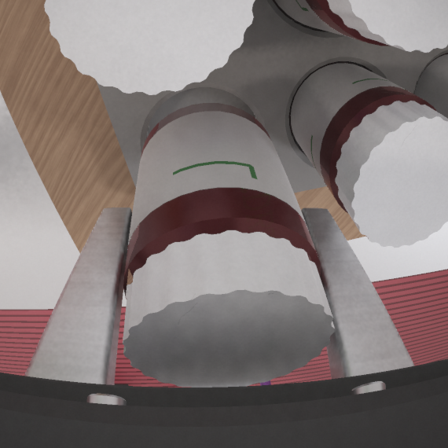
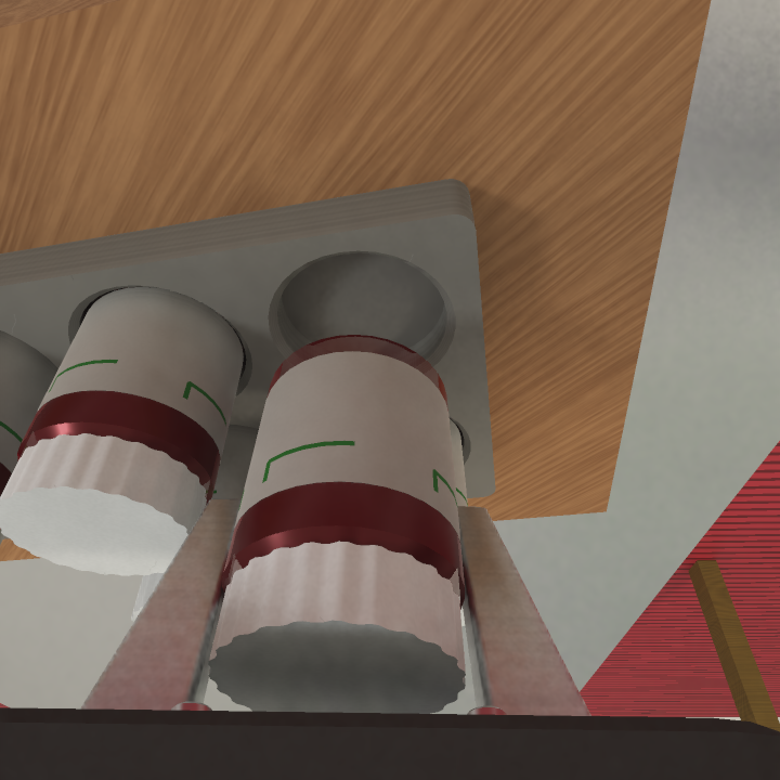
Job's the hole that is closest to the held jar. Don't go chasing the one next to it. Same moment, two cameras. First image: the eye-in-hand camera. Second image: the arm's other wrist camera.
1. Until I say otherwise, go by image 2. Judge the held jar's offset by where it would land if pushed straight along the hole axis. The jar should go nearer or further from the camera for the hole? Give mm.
Nearer, 3 mm.
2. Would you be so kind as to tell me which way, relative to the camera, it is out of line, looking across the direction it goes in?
Away from the camera
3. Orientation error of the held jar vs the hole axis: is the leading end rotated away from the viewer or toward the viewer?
away
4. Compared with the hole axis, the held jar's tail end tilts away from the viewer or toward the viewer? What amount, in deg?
toward, 7.1°
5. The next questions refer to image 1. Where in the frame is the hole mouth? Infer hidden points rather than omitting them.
(204, 145)
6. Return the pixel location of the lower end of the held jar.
(207, 161)
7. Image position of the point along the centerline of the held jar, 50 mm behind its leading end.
(224, 294)
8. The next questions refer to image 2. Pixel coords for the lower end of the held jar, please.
(358, 400)
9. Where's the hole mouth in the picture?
(362, 328)
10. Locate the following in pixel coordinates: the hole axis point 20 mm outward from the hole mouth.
(359, 388)
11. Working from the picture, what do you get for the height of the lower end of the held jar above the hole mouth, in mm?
21 mm
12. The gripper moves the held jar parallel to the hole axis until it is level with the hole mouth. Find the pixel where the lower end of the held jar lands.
(361, 338)
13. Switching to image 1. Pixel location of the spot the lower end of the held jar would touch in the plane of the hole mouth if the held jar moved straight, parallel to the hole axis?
(204, 136)
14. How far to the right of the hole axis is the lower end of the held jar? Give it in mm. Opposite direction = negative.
1
